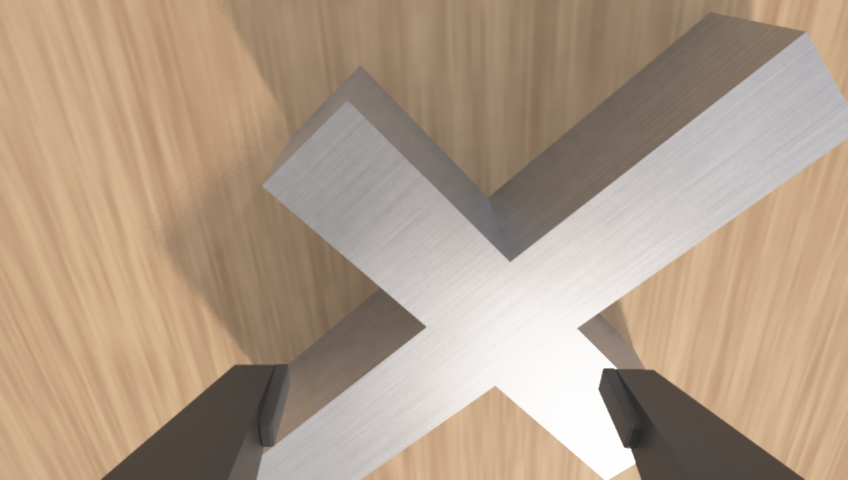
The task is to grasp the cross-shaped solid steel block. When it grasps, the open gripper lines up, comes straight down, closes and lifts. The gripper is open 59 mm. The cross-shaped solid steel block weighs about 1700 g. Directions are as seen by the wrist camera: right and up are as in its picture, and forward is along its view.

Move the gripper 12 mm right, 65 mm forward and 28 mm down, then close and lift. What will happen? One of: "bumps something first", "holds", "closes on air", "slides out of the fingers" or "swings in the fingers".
bumps something first
